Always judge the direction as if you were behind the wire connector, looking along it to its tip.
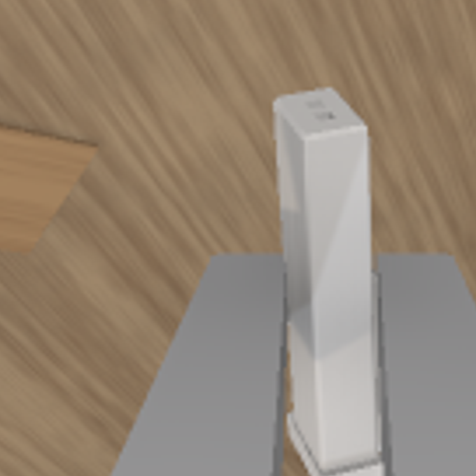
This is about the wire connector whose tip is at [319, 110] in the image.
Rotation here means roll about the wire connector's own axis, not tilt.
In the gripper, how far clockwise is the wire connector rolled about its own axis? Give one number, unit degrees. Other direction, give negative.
19
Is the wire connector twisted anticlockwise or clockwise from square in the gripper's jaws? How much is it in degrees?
19 degrees clockwise
